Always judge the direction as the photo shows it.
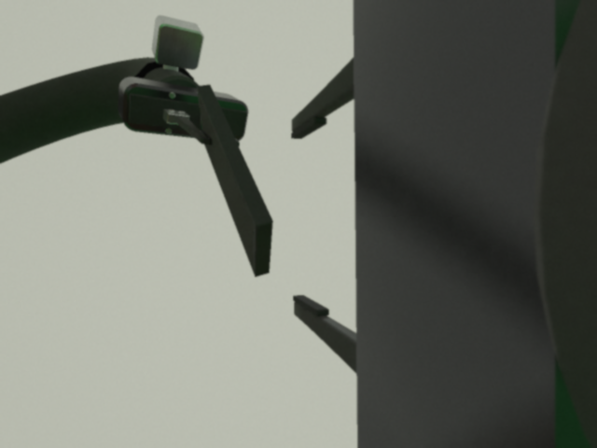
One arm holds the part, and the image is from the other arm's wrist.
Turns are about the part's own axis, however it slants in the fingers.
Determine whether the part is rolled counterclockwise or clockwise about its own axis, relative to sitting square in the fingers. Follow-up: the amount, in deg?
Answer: counterclockwise, 18°

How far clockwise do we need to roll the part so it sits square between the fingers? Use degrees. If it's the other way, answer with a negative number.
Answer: 18
